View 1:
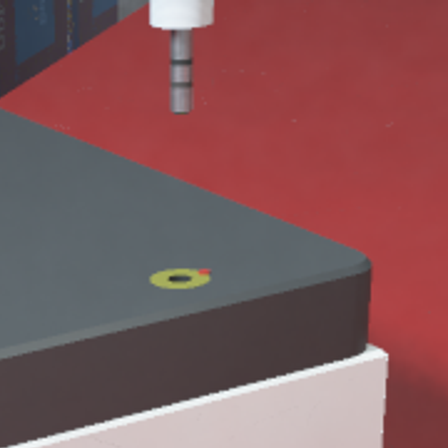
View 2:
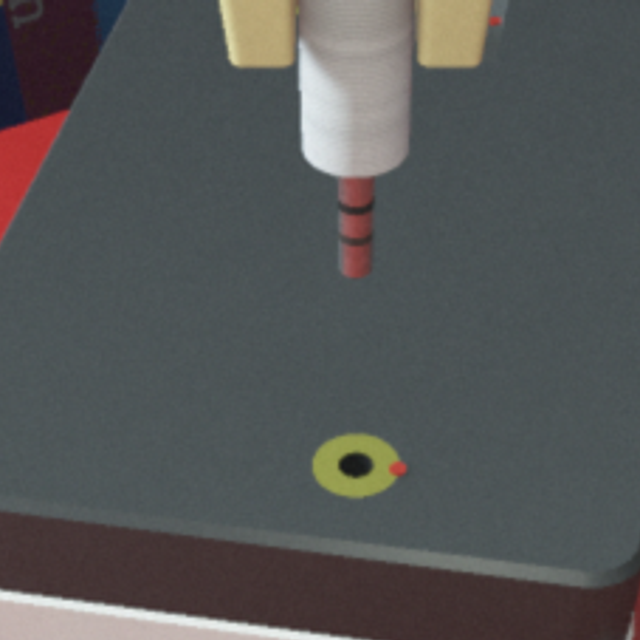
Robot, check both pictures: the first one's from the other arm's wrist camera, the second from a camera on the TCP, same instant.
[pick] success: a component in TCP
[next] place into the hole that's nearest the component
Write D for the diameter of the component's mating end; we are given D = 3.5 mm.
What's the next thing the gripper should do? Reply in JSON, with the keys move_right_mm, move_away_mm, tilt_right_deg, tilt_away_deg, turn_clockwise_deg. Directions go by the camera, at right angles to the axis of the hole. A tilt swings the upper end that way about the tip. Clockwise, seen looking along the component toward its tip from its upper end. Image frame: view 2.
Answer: {"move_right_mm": 0.0, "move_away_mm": 0.2, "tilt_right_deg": 0, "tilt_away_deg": 0, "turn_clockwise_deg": 0}
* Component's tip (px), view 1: (181, 113)
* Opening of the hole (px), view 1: (179, 278)
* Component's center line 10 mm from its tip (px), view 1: (181, 48)
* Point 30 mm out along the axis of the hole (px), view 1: (180, 98)
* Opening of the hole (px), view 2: (356, 465)
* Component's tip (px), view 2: (356, 270)
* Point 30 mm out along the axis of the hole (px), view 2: (355, 250)
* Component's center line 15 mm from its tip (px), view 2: (356, 136)
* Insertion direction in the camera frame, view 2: [0.00, 0.60, 0.80]
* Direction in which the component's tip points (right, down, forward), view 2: [0.00, 0.60, 0.80]
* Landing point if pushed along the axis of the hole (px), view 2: (356, 466)
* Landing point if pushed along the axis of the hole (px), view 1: (181, 279)
